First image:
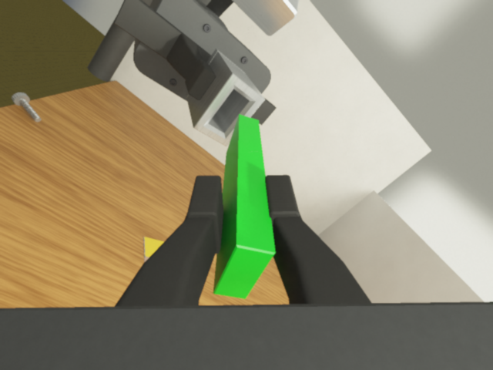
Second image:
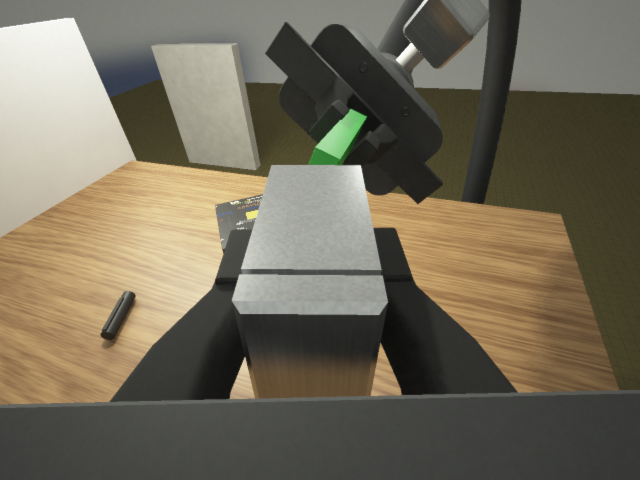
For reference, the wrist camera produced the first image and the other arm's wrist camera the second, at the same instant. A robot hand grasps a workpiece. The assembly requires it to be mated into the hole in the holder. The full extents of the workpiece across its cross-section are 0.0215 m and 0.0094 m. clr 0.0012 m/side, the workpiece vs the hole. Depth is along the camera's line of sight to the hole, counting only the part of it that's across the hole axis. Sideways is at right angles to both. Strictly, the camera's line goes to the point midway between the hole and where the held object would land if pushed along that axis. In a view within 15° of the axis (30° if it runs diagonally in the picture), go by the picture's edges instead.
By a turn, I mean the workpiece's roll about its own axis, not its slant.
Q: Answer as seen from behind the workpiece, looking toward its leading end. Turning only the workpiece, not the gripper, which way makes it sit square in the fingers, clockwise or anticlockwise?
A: anticlockwise
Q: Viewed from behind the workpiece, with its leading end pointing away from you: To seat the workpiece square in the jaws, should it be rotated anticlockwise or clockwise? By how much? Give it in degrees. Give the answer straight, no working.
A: anticlockwise, 19°
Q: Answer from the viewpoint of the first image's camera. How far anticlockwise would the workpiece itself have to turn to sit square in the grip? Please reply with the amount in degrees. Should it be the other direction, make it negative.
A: 19
